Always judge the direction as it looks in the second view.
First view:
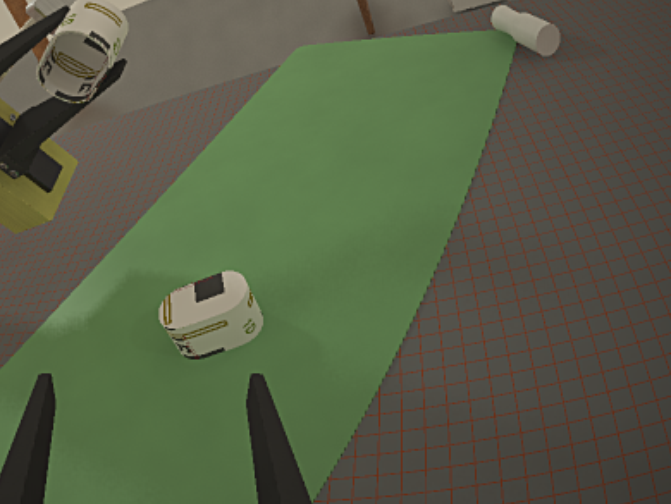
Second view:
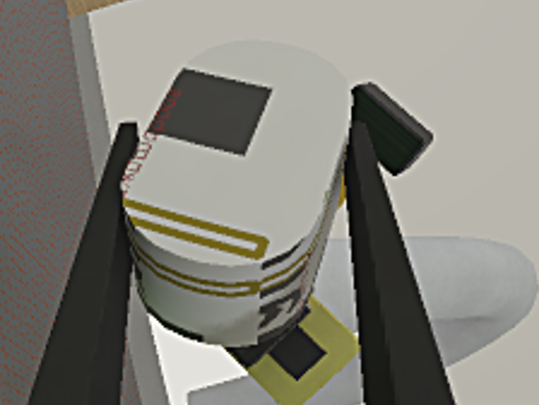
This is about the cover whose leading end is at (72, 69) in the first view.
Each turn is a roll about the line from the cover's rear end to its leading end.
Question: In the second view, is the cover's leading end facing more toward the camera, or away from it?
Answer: Away
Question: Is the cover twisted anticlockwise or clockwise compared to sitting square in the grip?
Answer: Clockwise
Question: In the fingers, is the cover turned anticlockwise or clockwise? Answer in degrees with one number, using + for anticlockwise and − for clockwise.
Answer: -18
